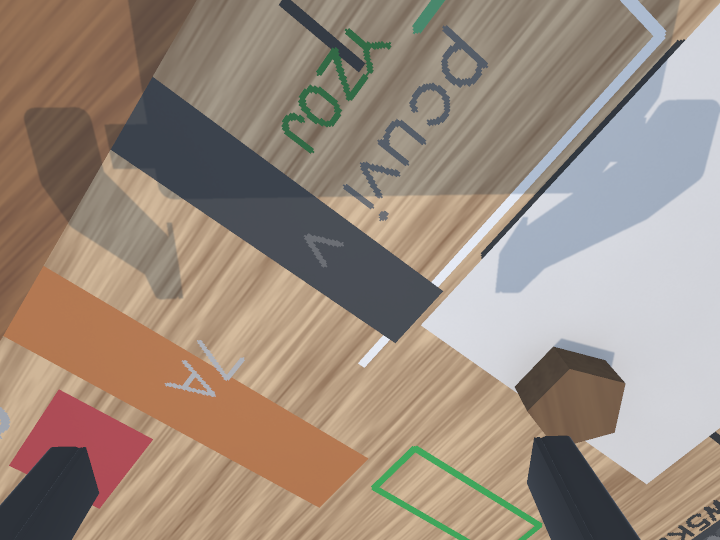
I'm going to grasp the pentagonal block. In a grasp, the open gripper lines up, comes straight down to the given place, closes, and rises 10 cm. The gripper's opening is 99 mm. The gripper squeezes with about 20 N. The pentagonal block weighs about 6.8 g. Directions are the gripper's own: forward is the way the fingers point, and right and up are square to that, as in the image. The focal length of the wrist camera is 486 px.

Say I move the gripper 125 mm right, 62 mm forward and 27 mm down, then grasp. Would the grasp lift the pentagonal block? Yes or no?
No
